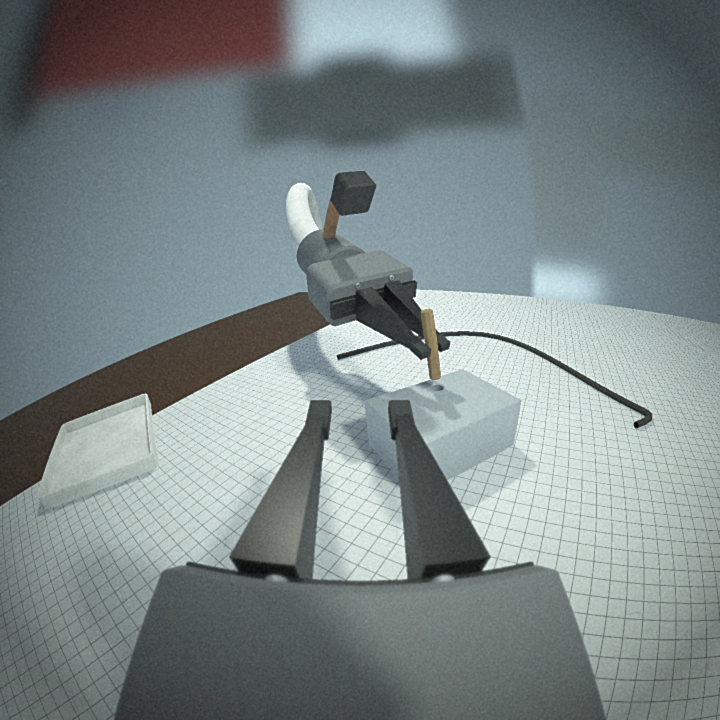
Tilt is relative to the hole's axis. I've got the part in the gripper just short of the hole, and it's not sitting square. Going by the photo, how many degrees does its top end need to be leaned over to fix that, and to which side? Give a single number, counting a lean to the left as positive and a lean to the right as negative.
-6°
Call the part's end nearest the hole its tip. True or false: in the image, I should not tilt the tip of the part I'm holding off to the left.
False
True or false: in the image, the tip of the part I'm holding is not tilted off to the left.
True
